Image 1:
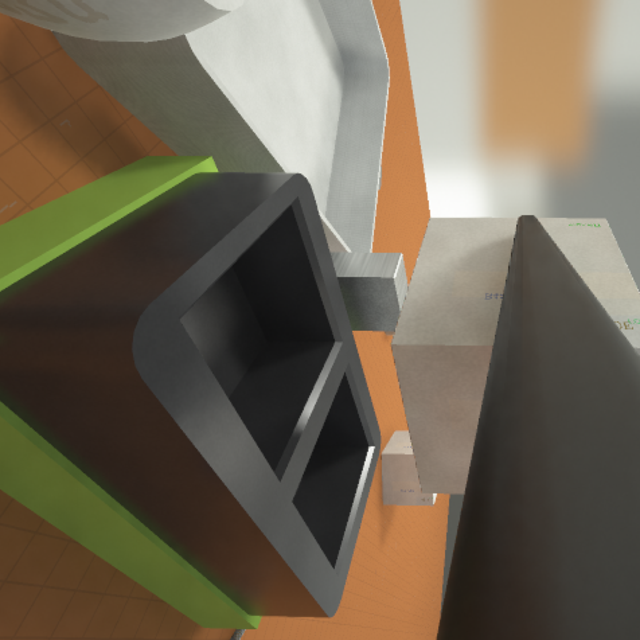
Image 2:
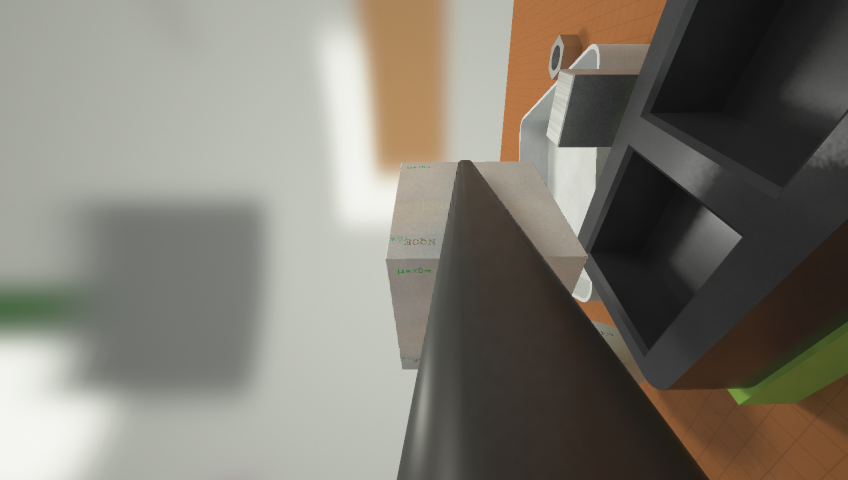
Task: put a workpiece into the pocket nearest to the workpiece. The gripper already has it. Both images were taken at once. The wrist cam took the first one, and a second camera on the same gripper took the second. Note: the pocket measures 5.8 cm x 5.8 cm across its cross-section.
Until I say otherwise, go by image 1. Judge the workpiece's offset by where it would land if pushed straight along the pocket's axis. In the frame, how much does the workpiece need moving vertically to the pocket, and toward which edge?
4.3 mm, toward the top edge
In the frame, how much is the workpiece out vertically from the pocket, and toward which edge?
4.3 mm, toward the bottom edge
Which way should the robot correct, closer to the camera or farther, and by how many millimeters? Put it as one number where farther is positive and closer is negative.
+5.2 mm
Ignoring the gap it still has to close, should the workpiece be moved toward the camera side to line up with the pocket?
No
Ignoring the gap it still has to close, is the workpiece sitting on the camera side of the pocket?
Yes
